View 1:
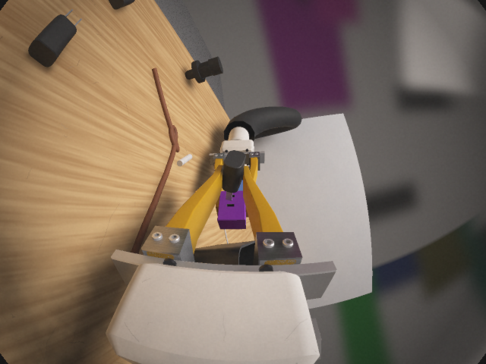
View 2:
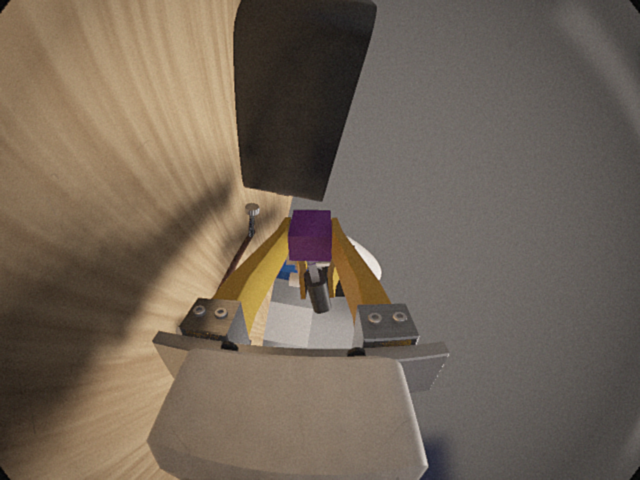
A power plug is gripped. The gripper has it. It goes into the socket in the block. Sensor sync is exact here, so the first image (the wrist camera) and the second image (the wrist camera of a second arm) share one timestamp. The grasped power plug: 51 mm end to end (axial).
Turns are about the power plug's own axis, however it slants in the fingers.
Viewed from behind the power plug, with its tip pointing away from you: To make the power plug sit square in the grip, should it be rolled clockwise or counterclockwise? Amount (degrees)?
14 degrees counterclockwise
